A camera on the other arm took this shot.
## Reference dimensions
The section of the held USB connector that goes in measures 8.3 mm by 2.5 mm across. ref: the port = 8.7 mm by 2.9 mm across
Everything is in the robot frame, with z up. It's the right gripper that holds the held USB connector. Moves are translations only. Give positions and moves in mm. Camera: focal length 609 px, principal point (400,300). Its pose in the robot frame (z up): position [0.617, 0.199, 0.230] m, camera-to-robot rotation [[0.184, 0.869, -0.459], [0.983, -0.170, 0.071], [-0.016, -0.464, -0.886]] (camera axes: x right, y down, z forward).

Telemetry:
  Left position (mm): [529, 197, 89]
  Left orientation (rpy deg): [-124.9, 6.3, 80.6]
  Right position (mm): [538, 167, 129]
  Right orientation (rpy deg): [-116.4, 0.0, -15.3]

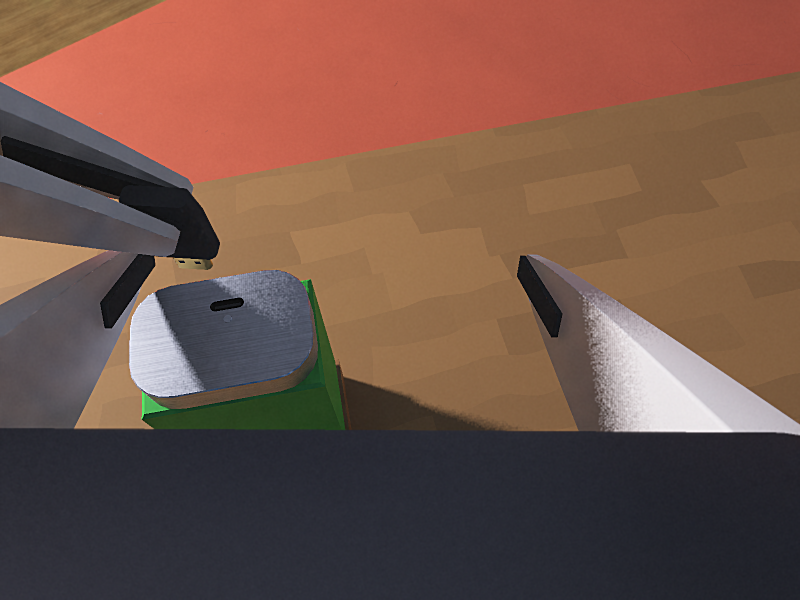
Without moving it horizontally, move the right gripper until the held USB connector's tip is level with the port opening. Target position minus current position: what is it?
[0, 0, -19]
